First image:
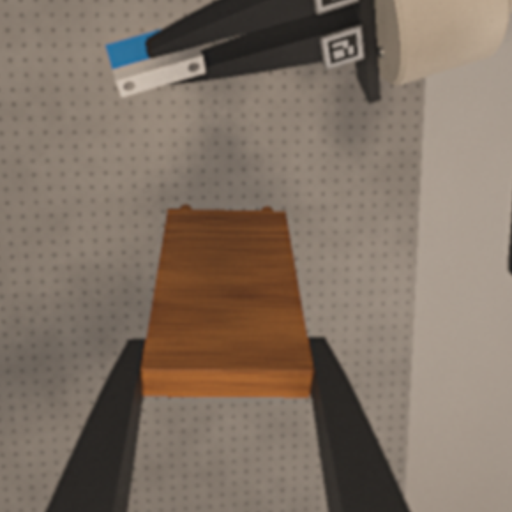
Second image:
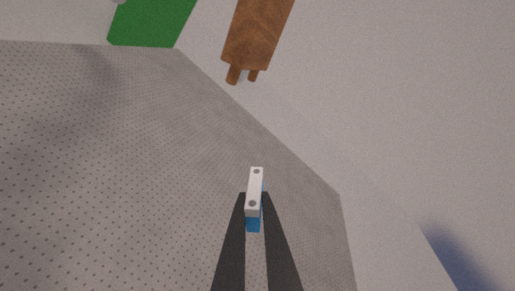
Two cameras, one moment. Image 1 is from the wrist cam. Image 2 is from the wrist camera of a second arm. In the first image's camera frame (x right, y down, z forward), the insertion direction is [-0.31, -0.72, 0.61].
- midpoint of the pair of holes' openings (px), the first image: (161, 77)
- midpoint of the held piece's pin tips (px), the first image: (226, 209)
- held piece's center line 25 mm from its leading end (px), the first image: (226, 255)
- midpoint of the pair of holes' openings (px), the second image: (254, 185)
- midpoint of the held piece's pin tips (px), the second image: (242, 82)
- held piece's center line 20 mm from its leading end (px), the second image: (260, 30)
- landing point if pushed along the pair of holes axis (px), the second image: (249, 191)
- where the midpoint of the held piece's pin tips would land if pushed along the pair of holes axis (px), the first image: (175, 78)
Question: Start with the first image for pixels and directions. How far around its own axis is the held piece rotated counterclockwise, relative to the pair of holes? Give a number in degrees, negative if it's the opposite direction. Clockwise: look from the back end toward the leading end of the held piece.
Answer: -12
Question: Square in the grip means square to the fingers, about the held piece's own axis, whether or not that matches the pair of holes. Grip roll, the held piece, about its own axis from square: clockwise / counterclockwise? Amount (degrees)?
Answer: clockwise, 2 degrees
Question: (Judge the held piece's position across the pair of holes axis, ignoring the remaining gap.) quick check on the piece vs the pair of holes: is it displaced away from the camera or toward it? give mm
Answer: away from the camera, 3 mm
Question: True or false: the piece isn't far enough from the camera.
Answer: False
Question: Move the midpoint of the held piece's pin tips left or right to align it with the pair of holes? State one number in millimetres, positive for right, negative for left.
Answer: -5
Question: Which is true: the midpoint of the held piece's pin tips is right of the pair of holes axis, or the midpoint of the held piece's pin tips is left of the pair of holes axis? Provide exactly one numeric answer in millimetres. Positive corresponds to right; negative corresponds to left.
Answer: 5
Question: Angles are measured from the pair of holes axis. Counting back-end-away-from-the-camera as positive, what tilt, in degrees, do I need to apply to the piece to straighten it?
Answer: 24 degrees
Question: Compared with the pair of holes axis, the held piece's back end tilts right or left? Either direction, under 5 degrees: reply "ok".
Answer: left
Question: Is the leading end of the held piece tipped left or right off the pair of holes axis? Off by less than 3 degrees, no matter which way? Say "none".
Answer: right
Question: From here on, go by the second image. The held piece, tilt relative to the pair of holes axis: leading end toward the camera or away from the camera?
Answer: toward
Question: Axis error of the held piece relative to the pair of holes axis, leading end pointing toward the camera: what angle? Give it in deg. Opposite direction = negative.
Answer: 10
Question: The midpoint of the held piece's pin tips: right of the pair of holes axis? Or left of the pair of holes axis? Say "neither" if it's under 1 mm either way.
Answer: left
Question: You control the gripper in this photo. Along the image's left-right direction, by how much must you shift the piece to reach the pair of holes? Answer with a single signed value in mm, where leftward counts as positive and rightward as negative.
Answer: -3 mm
